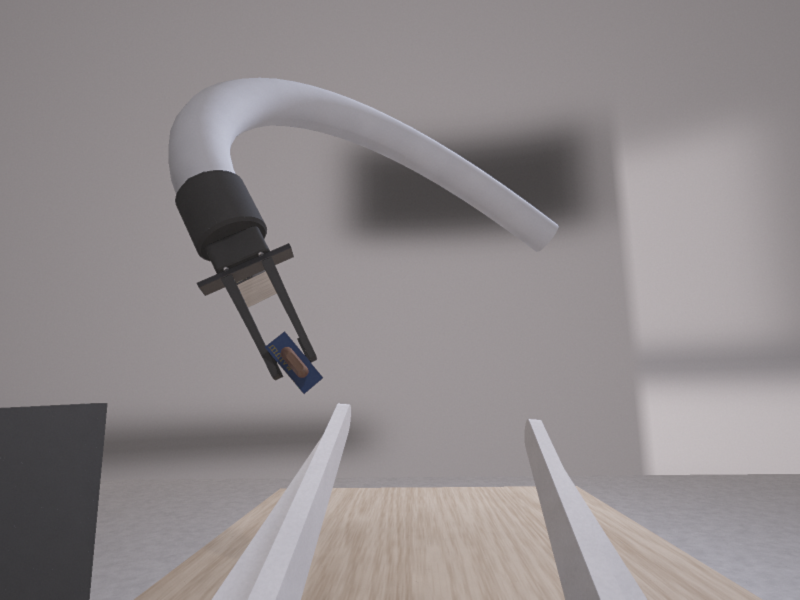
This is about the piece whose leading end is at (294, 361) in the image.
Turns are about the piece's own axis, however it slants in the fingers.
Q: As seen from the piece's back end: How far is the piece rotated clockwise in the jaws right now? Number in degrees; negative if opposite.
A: 13
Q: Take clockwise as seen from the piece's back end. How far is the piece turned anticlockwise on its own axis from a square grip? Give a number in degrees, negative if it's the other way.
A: -13
